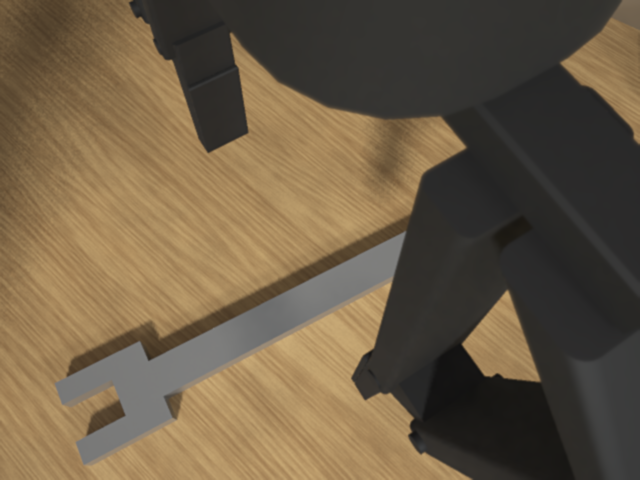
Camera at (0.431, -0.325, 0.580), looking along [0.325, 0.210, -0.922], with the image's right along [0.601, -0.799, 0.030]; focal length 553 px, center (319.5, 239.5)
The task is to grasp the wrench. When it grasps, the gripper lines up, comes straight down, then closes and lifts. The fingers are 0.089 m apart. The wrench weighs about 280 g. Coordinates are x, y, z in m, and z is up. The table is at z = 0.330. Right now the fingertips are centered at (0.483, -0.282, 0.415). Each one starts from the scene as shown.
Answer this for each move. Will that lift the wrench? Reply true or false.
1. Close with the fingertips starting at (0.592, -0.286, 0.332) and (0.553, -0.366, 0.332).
false
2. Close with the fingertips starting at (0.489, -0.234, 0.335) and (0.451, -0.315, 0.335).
true
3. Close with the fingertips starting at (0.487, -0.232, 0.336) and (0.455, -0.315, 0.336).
true
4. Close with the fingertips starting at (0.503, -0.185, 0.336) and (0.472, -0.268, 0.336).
false
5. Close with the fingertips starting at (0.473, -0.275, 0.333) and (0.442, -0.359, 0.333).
false
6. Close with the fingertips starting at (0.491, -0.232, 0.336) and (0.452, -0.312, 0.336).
true
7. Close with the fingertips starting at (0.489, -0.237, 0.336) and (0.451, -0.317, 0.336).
true
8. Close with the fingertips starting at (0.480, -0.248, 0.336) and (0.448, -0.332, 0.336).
true
